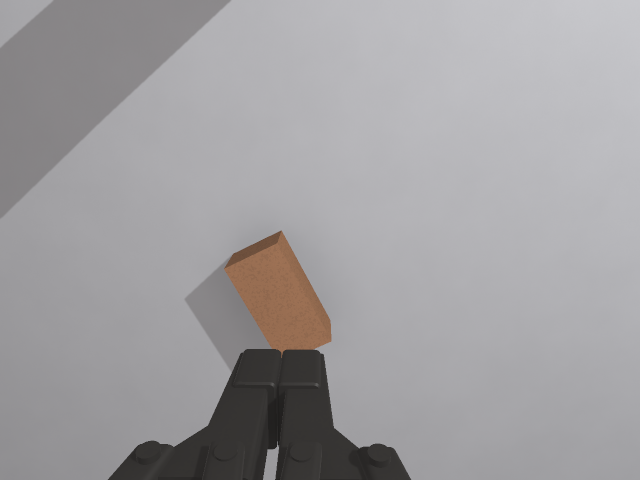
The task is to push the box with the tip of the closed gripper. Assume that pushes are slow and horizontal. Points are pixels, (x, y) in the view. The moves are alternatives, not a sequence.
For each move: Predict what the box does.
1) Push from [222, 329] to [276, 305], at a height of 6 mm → It slides, and turns counterclockwise by about 30° (seen from above).
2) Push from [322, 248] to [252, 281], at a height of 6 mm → It slides, and turns counterclockwise by about 55° (seen from above).
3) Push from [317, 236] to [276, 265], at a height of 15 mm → It slides, and turns counterclockwise by about 30° (seen from above).
